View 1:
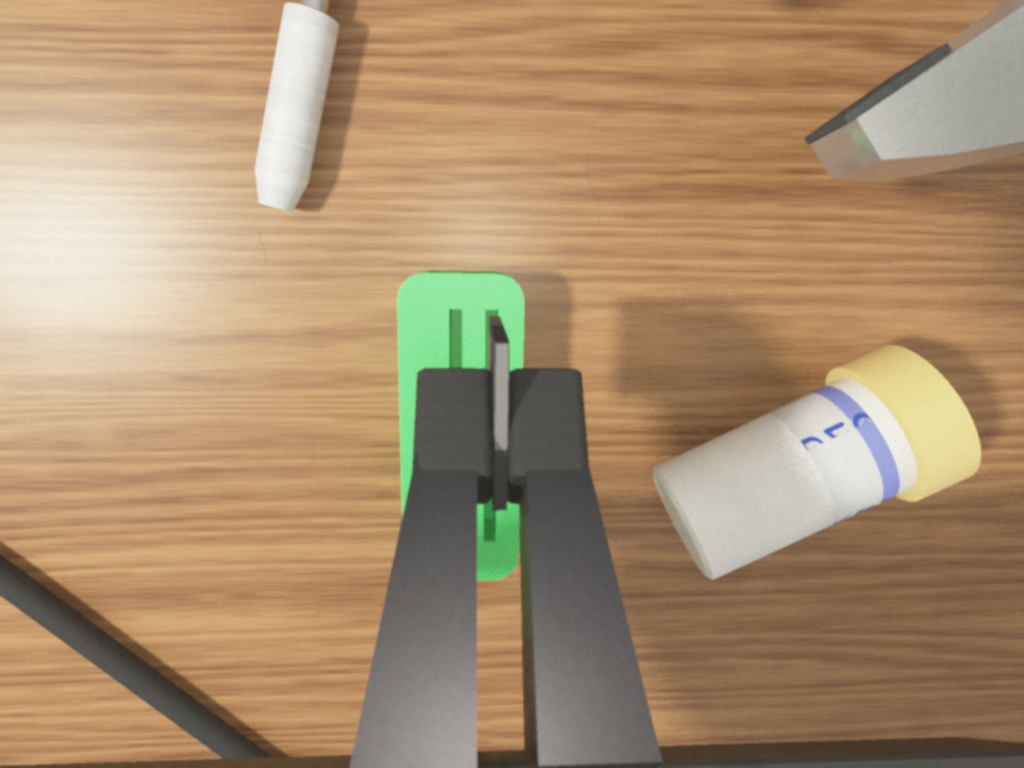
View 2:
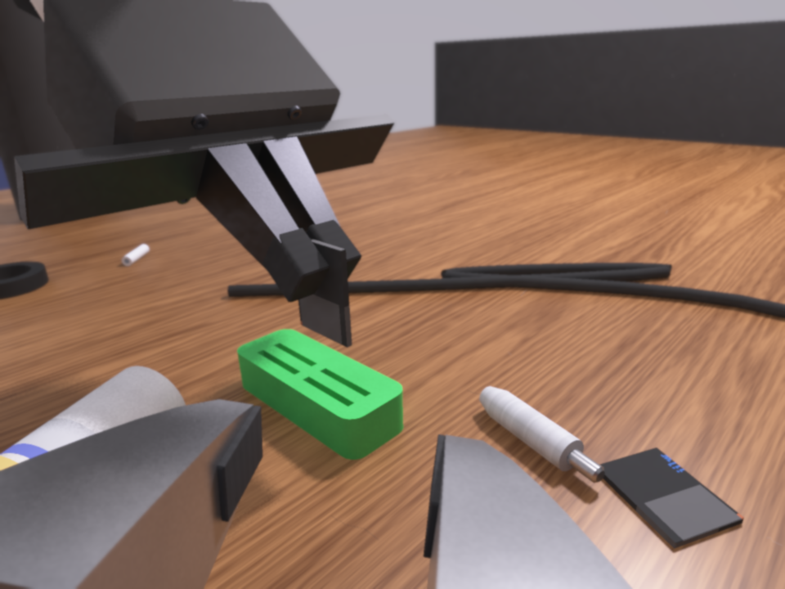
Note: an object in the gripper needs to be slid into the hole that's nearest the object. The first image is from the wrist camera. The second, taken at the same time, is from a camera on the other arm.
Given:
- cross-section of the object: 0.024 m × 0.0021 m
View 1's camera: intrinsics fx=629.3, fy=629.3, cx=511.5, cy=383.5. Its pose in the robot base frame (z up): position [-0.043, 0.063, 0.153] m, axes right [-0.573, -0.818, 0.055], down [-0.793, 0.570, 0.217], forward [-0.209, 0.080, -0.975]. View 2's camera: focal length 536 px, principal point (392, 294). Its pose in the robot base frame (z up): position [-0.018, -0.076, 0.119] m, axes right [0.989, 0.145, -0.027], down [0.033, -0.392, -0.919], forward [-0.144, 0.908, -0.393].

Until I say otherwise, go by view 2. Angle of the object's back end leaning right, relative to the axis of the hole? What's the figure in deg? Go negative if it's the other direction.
0
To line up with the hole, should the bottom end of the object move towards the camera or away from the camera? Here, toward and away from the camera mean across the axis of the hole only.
away
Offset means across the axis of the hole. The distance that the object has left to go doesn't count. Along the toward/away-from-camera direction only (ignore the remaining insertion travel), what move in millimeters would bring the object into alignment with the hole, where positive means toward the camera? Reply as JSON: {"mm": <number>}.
{"mm": -1.2}
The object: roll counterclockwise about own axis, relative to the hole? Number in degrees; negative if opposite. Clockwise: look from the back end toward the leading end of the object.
0
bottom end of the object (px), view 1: (493, 380)
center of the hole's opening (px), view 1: (491, 365)
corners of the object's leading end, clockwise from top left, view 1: (488, 315), (500, 315), (498, 441), (487, 441)
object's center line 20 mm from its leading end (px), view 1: (497, 407)
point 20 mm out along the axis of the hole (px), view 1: (493, 385)
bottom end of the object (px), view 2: (325, 335)
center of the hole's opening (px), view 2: (327, 390)
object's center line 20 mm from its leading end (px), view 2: (320, 278)
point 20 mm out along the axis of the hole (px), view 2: (323, 339)
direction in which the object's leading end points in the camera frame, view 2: [0.03, 0.92, 0.40]
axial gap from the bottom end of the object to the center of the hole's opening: 22.2 mm
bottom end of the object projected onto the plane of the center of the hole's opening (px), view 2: (330, 392)
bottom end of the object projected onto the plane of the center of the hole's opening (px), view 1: (491, 359)
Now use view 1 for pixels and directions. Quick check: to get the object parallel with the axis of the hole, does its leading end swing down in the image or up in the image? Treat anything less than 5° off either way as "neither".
neither
